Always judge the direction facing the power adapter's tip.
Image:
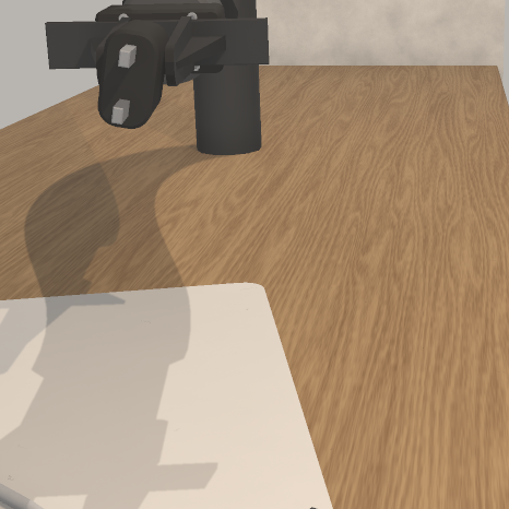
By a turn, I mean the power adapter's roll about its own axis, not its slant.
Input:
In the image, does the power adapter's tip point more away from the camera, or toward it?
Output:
toward
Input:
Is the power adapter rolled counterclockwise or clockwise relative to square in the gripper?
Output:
clockwise
